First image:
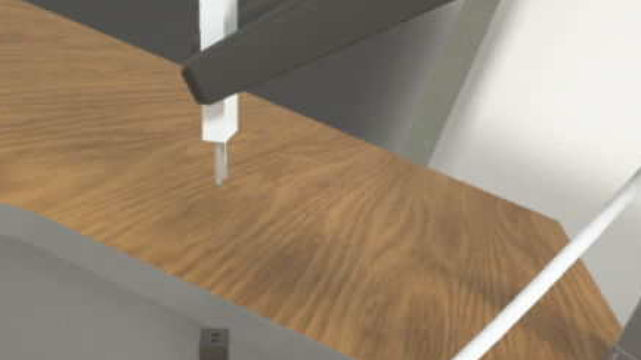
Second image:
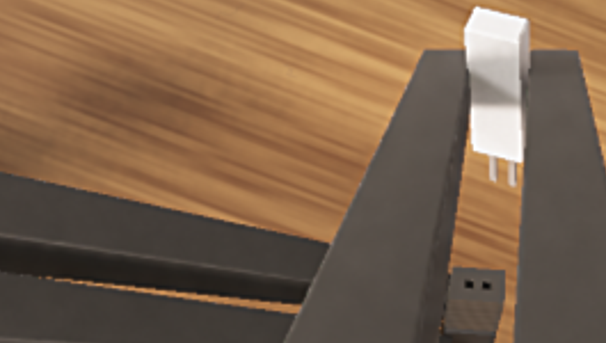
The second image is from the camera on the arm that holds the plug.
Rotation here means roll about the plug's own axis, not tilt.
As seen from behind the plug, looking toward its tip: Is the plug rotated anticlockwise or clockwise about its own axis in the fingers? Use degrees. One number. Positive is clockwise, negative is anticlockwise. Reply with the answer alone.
+17
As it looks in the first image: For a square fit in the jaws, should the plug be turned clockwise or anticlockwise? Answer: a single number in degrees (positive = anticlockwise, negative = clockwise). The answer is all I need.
+17
